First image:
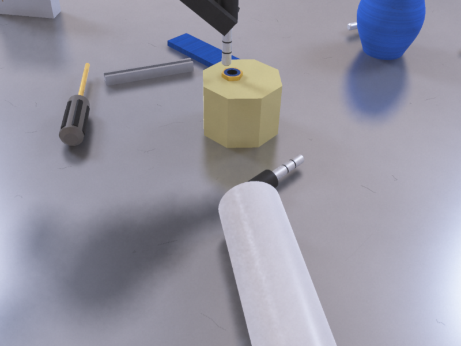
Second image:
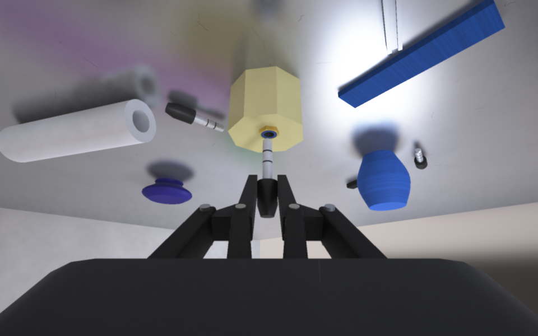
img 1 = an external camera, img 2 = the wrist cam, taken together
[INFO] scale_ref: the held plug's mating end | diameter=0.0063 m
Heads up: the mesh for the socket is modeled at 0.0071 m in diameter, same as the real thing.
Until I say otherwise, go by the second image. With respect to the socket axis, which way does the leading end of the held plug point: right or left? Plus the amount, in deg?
0 deg

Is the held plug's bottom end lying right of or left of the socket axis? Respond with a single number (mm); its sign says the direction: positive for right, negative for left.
-1.1

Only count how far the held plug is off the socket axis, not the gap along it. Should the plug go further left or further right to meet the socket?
right

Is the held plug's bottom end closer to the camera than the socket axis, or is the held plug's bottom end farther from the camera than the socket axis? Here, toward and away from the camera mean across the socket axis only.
Closer

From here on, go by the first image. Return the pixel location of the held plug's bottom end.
(226, 64)

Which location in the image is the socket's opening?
(232, 72)

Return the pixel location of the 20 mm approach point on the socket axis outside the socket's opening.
(232, 44)

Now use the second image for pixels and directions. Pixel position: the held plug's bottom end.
(267, 139)

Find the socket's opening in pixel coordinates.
(269, 134)

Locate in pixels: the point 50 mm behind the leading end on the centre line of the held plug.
(267, 213)

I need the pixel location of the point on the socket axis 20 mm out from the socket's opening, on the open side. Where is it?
(269, 160)

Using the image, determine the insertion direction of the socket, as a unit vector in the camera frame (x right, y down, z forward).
[0.00, -0.92, 0.38]

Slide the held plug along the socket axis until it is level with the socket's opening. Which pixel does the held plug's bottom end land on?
(267, 131)

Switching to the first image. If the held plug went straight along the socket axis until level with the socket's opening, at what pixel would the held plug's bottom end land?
(226, 72)
